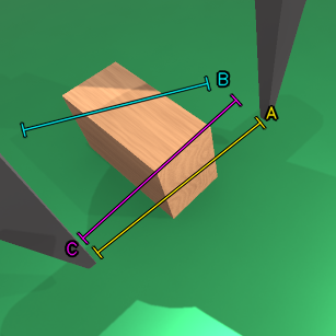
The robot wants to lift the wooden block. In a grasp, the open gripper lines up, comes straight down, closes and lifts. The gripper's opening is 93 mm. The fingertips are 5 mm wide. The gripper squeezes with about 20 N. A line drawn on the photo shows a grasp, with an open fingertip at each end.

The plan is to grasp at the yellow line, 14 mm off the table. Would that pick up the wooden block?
Yes
